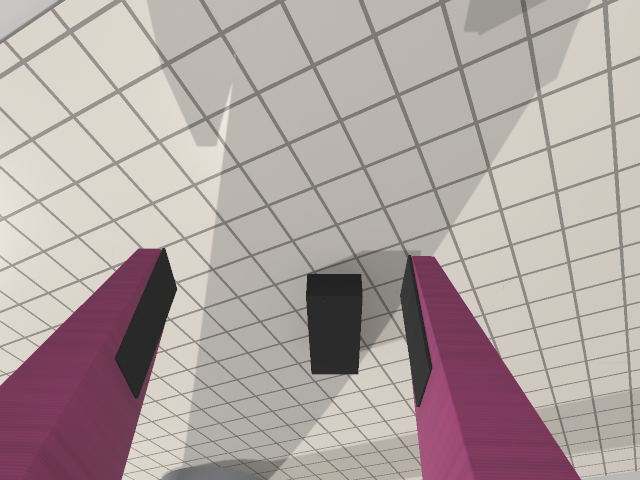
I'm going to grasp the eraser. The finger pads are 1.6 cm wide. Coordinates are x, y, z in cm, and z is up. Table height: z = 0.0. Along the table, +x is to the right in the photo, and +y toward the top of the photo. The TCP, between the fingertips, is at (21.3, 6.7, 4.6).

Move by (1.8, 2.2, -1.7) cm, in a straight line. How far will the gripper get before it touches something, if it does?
All the way
